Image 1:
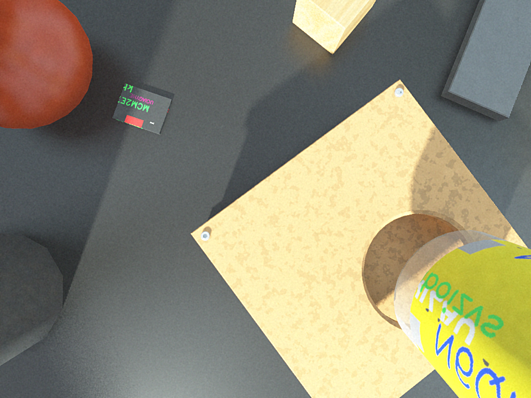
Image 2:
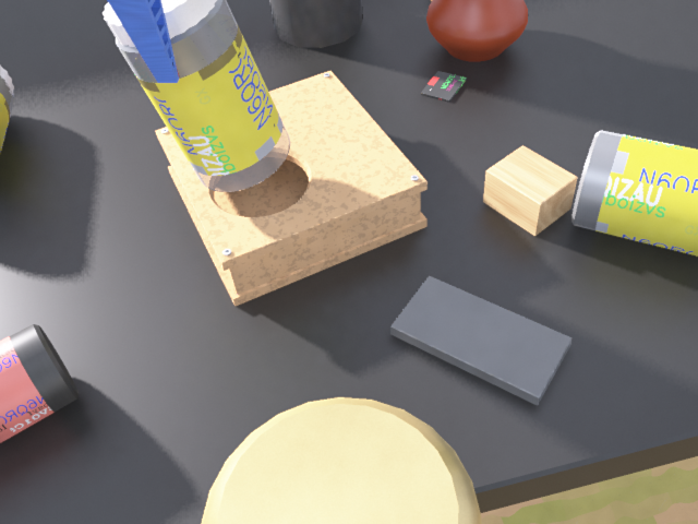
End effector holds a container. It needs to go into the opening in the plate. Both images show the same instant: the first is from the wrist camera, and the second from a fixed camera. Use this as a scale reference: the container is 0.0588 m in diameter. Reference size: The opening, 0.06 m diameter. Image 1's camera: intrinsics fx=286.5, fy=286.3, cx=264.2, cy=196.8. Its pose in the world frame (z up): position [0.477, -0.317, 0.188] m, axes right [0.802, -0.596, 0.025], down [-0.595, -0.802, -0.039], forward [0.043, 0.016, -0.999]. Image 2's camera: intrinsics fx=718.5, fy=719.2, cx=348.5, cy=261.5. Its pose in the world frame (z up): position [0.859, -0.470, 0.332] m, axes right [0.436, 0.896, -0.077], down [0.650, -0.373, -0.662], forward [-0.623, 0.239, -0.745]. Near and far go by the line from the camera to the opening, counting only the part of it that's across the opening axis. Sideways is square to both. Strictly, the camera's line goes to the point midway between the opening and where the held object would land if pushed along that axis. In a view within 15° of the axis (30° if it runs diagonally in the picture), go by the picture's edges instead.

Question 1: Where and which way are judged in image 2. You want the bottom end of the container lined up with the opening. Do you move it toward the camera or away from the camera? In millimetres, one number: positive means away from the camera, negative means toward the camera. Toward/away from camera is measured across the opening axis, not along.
1.0
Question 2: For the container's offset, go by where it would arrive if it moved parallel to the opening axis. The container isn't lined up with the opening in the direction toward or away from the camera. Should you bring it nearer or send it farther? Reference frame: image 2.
Farther
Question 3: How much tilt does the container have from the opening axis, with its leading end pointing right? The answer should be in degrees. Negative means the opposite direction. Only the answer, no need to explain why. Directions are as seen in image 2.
12
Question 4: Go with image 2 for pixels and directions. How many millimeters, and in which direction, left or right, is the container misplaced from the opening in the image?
5.6 mm, left
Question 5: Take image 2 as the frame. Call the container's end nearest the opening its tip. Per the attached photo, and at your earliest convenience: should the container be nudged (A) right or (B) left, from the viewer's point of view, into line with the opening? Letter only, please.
A
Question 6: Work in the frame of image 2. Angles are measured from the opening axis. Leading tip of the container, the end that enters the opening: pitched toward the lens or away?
Toward the lens
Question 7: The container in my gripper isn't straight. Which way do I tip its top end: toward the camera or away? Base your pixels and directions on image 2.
Toward the camera.
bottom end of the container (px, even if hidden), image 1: (454, 291)
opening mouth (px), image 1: (422, 271)
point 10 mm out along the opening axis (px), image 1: (434, 275)
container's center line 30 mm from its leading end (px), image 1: (515, 334)
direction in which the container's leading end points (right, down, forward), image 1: [-0.06, -0.18, 0.98]
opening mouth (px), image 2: (260, 180)
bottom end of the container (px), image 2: (245, 159)
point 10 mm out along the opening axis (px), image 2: (257, 168)
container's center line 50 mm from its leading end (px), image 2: (208, 91)
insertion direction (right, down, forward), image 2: [0.08, 0.66, 0.75]
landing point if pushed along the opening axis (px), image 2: (251, 183)
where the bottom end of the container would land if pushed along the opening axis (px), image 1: (428, 280)
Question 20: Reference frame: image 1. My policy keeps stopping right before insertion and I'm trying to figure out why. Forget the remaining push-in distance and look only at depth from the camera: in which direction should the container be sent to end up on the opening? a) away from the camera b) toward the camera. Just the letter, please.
b
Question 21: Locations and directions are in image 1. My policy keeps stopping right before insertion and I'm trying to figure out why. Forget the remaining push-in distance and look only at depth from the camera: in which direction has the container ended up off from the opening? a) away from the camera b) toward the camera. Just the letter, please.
a
